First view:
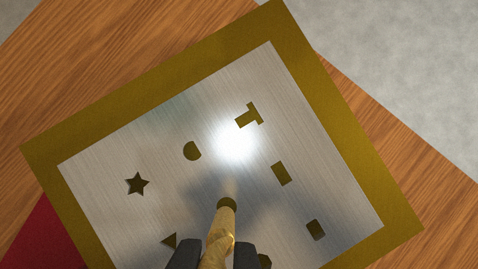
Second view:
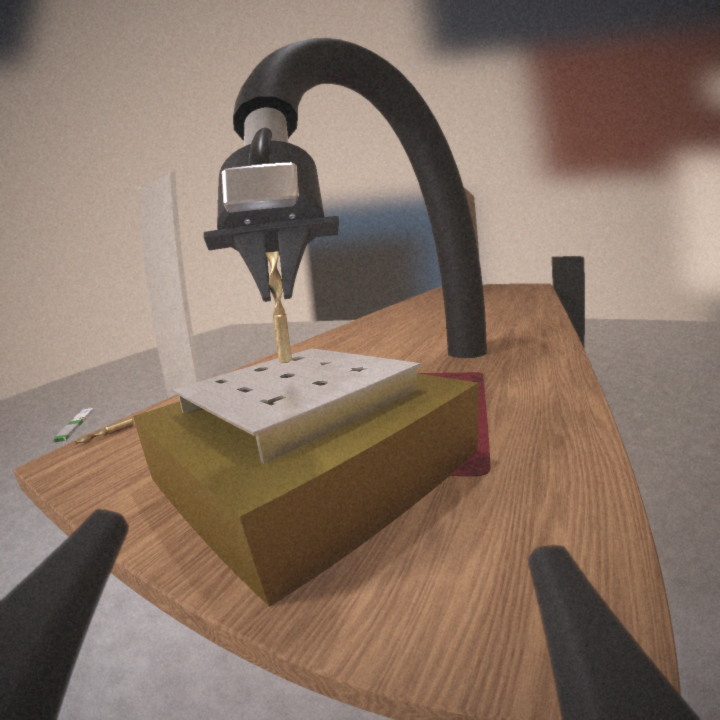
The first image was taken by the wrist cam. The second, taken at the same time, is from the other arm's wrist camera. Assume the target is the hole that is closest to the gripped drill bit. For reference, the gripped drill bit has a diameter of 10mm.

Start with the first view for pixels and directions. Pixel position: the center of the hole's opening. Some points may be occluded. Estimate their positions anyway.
(226, 207)
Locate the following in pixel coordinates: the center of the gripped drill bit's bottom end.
(225, 215)
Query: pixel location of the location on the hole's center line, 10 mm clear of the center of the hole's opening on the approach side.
(225, 213)
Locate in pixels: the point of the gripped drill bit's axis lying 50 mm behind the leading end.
(216, 264)
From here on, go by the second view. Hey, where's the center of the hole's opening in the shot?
(287, 375)
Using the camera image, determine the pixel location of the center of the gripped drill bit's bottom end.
(285, 361)
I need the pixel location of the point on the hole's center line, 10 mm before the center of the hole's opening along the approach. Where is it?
(285, 362)
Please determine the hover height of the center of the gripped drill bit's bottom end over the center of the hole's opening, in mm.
10.9 mm
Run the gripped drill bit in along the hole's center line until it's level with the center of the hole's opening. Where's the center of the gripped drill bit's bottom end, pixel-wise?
(287, 375)
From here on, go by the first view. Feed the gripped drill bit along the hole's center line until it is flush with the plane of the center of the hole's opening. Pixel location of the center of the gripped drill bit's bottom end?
(226, 208)
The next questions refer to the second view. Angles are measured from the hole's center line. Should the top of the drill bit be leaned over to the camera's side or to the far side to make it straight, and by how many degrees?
To the far side, 5 degrees.
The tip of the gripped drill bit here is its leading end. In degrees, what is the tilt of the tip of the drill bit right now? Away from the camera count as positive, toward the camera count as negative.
+5°
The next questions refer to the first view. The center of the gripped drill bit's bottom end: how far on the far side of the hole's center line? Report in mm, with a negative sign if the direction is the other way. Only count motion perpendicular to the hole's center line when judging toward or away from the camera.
0.8
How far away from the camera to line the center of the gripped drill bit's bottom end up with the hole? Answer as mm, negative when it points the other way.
-0.8
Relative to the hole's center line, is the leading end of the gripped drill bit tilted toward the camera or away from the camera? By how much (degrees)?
away, 5 degrees
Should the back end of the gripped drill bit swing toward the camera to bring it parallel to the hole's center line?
no
